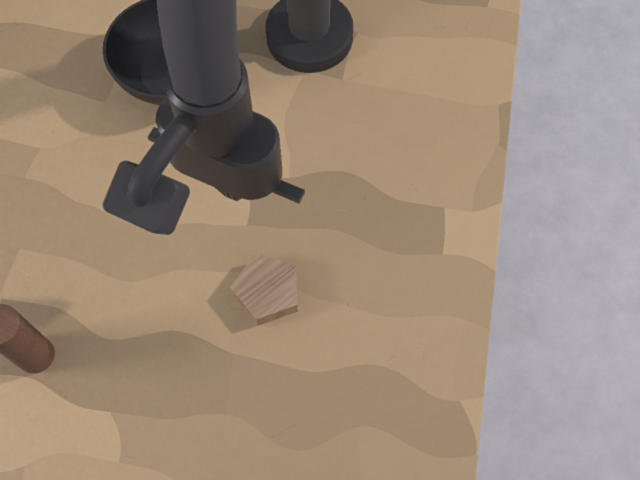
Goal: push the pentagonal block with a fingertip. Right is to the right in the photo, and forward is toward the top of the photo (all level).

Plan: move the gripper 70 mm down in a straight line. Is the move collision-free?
Yes
